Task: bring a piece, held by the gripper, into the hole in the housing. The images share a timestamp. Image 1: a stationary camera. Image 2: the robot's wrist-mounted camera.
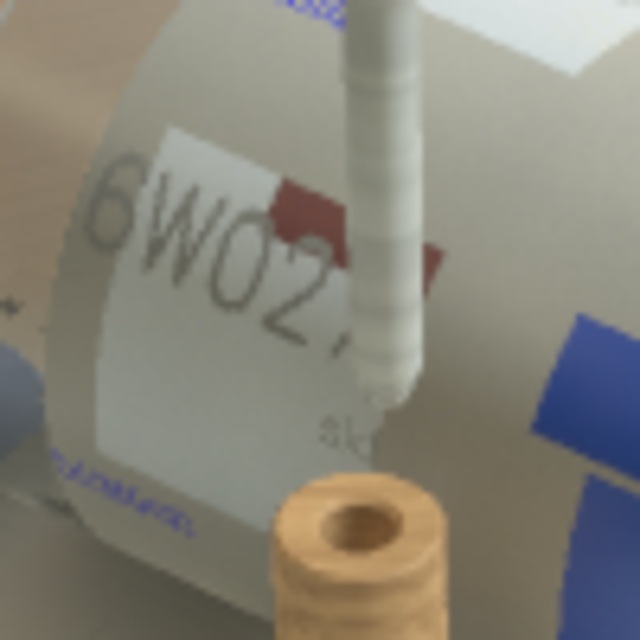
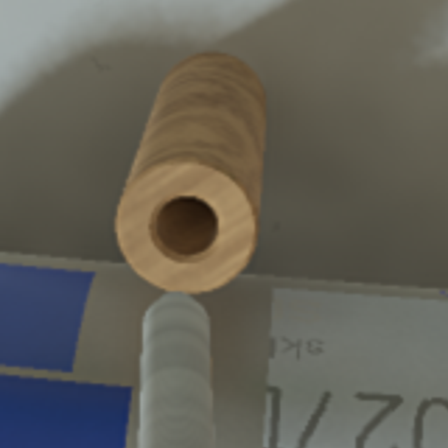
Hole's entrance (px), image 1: (358, 523)
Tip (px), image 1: (387, 395)
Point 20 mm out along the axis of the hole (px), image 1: (353, 328)
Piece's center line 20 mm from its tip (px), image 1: (383, 177)
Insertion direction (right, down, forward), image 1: [-0.07, 0.75, 0.66]
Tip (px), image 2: (176, 306)
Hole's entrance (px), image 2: (186, 227)
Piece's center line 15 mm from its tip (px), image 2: (176, 391)
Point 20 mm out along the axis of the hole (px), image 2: (171, 302)
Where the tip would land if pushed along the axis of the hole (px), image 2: (184, 266)
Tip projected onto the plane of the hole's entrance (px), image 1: (389, 498)
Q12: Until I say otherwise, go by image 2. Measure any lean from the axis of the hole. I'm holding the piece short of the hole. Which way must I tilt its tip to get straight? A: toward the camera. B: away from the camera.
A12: B
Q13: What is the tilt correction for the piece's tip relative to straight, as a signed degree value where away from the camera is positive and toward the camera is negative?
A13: +6°
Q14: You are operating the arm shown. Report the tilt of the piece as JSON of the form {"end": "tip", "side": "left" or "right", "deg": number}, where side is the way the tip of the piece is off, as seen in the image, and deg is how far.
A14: {"end": "tip", "side": "left", "deg": 5}
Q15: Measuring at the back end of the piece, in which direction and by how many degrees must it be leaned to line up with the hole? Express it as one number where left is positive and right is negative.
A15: +5°
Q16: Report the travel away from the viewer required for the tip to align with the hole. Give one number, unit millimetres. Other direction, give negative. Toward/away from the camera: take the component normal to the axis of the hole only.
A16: -4.0
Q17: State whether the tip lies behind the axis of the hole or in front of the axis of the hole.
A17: Behind
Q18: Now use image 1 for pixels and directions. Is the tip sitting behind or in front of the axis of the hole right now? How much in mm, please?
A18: 3.2 mm behind
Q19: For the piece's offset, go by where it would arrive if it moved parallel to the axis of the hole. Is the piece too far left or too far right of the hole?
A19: right
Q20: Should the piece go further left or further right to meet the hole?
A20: left
